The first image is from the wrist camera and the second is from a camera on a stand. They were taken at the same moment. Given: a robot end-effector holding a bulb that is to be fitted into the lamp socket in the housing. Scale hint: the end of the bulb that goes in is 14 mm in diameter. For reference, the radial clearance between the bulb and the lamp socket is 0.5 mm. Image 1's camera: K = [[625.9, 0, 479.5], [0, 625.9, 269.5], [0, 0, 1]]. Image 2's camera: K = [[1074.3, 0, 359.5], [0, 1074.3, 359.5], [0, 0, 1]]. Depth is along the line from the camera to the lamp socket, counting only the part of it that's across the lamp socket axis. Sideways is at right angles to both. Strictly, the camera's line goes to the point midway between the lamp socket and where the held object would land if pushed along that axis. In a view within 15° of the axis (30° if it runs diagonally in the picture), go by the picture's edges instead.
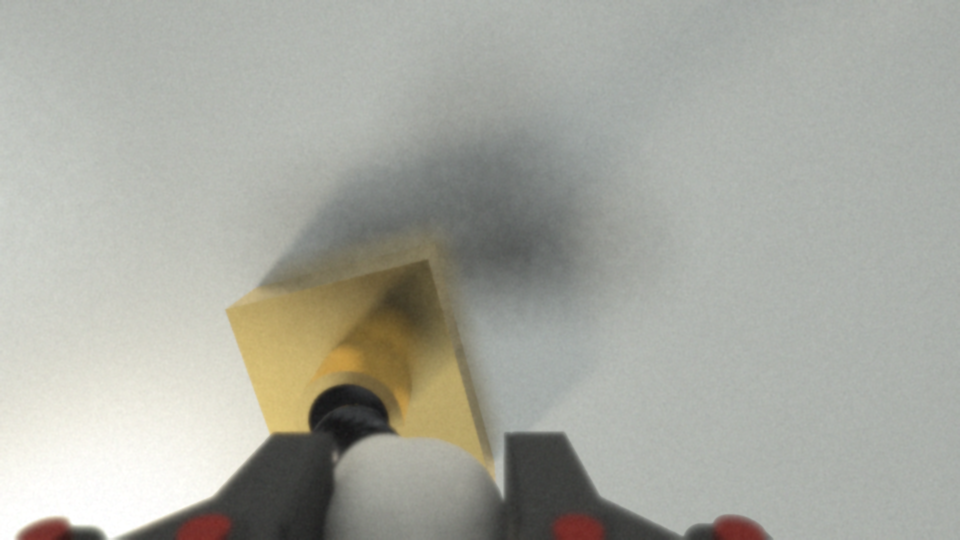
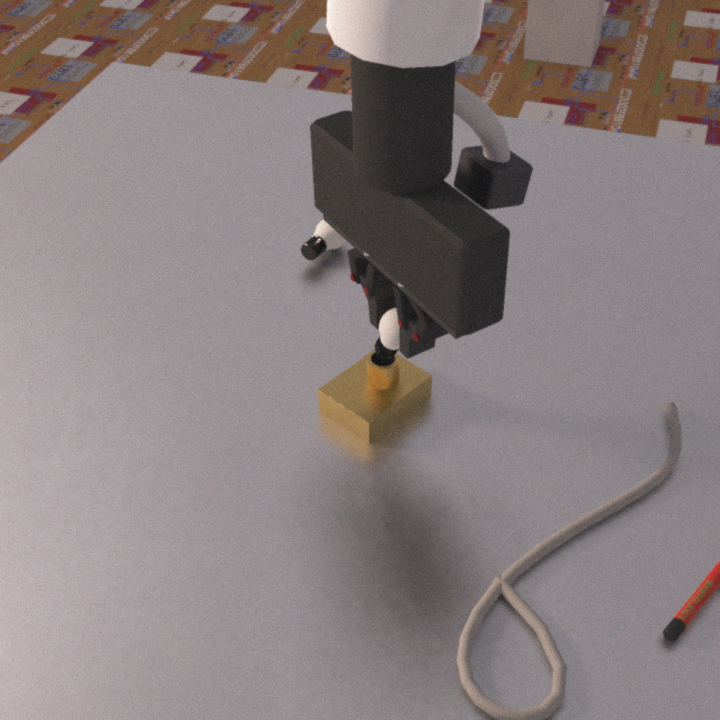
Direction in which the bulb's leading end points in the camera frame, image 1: [-0.49, -0.16, 0.86]
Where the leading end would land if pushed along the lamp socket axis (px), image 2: (385, 359)
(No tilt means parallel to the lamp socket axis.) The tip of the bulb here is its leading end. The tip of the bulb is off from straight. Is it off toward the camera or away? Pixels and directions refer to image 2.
away
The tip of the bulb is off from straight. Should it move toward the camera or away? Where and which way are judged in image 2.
toward
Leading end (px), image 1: (347, 441)
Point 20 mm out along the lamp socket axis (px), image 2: (382, 332)
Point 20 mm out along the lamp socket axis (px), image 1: (322, 482)
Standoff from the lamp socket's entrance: 9 mm
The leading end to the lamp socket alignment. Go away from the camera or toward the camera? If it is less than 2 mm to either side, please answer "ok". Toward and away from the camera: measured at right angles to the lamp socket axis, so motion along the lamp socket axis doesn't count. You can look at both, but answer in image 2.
ok
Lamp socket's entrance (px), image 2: (383, 358)
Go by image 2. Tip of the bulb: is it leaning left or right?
Left.
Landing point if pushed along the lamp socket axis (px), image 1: (357, 419)
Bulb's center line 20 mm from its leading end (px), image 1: (391, 498)
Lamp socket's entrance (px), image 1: (348, 421)
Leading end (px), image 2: (385, 348)
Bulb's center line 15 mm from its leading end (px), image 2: (392, 338)
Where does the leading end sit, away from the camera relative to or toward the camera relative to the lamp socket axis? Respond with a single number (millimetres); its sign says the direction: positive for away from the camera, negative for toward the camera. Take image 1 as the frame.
-1
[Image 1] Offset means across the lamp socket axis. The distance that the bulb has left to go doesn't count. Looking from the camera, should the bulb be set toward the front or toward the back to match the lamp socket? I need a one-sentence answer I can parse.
It should be set toward the back.
